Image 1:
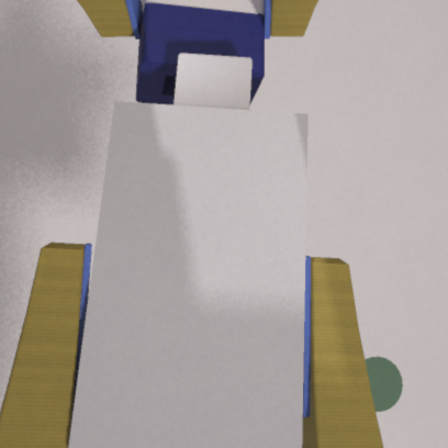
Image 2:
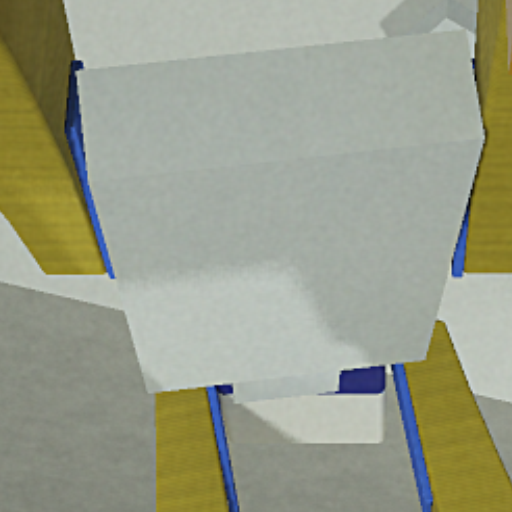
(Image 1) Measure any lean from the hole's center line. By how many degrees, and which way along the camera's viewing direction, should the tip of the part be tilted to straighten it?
6° toward the camera
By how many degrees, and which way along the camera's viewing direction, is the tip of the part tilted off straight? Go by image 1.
6° away from the camera
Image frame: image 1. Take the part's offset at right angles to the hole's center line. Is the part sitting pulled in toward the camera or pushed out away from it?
Pulled in toward the camera, 9.9 mm.
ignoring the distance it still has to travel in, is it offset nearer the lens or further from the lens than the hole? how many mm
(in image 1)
nearer the lens, 9.9 mm
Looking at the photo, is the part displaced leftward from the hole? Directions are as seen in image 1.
No
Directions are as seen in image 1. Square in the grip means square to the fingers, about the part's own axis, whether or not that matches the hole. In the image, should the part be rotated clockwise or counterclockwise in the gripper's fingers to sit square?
clockwise
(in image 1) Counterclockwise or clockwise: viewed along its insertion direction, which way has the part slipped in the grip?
It has slipped counterclockwise in the grip.
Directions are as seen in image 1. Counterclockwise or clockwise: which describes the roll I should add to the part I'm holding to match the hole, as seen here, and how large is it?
Clockwise, 8°.
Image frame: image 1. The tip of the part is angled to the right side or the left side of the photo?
It is angled to the right side.
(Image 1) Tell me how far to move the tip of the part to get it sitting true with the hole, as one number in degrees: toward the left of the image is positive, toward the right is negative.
3°
